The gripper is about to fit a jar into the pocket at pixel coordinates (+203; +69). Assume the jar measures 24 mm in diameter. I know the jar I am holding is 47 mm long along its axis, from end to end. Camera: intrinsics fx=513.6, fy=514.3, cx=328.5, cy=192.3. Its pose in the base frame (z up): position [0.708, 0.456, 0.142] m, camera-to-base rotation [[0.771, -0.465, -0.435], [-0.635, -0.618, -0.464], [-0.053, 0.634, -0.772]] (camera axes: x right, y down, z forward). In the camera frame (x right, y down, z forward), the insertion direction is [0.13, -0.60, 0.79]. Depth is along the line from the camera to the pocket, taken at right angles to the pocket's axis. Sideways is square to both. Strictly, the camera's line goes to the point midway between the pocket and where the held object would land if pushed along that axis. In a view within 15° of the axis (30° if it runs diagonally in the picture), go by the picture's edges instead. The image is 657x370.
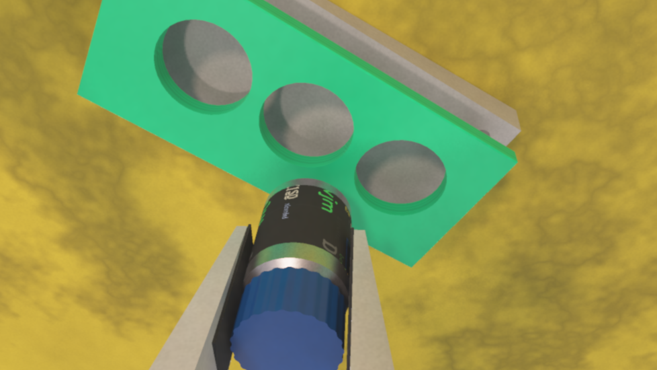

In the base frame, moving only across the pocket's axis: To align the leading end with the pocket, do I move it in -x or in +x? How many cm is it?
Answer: 0.0 cm
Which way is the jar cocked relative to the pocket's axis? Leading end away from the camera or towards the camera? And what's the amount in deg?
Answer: 5° away
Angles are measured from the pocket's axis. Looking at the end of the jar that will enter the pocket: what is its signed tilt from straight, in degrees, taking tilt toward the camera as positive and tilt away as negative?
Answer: -5°
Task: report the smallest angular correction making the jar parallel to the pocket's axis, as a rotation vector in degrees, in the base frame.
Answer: [0, -5, 0]
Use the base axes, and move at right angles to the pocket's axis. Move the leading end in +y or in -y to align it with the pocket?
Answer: +y
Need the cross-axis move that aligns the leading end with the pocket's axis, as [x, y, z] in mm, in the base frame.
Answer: [0.5, 44.9, -3.6]
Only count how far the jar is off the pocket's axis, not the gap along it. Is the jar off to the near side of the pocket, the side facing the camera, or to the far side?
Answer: far
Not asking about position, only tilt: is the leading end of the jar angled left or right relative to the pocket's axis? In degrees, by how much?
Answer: 2° left
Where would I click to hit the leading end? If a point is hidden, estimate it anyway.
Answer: (308, 211)
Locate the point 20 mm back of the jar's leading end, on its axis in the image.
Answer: (300, 259)
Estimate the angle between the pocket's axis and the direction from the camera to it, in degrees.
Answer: 31
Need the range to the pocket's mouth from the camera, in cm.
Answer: 13.9 cm
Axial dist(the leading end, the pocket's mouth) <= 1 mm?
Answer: no
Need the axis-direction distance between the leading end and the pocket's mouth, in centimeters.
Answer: 1.0
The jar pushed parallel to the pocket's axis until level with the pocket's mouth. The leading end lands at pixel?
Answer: (314, 188)
